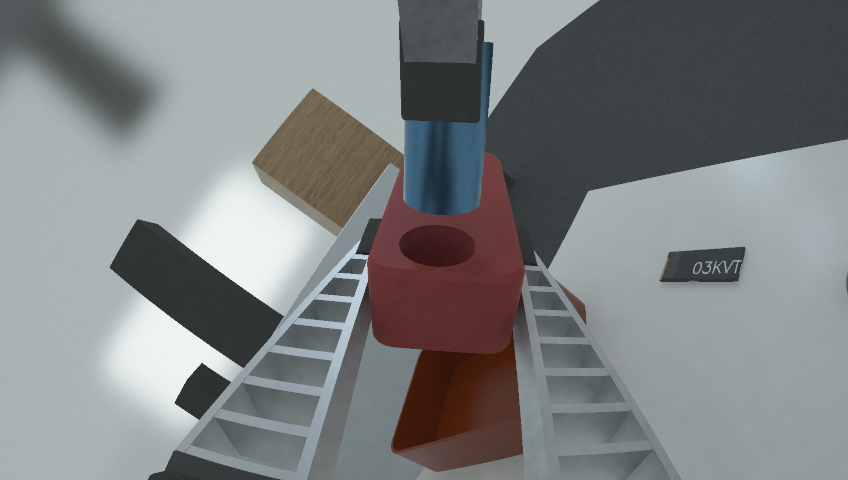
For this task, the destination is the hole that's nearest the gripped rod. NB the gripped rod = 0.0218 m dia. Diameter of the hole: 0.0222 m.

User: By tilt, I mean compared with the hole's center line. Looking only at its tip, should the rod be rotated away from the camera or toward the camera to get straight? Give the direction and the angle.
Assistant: Away from the camera, 3°
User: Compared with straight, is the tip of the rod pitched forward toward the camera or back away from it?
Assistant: The tip is pitched forward toward the camera.
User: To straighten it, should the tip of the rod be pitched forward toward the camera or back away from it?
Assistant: The tip should be pitched back away from the camera.
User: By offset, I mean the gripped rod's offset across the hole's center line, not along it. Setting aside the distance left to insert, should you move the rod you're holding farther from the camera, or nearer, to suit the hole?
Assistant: Nearer
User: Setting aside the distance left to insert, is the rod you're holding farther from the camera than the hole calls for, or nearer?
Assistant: Farther
